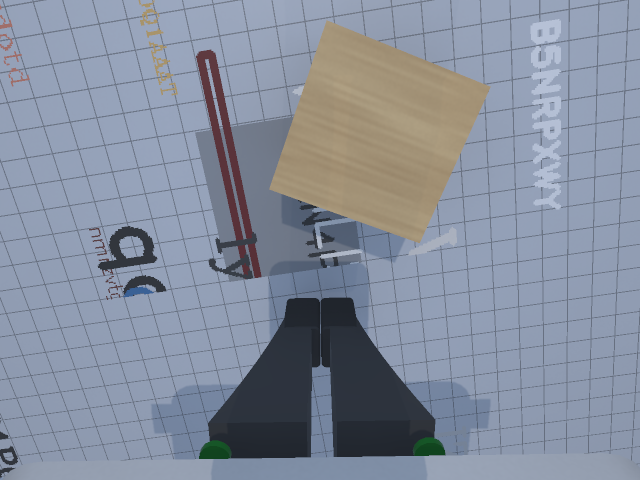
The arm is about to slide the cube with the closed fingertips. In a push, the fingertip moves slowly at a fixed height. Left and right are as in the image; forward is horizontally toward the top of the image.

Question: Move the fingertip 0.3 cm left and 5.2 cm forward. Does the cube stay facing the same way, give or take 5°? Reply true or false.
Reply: false
